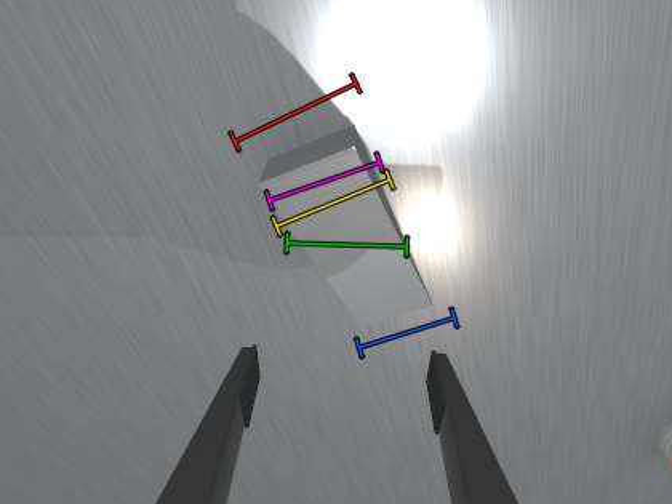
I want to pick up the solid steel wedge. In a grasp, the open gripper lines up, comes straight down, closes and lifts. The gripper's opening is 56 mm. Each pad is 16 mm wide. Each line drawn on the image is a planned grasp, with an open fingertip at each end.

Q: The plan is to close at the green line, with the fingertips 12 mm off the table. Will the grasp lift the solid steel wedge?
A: No.
